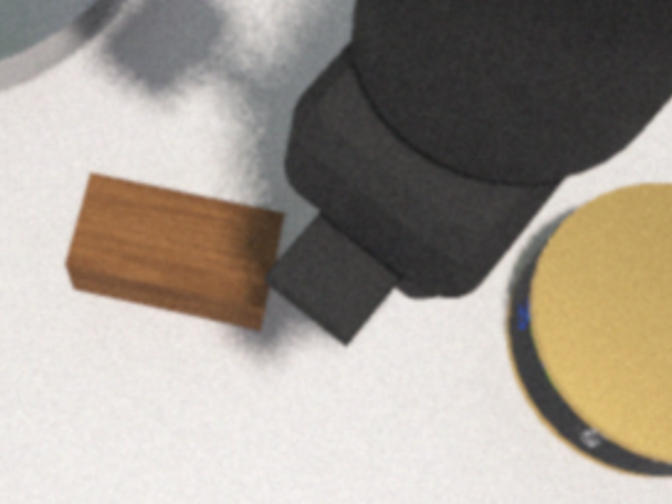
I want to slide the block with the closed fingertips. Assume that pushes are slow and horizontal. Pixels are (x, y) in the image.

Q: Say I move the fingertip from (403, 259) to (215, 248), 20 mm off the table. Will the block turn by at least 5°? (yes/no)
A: no
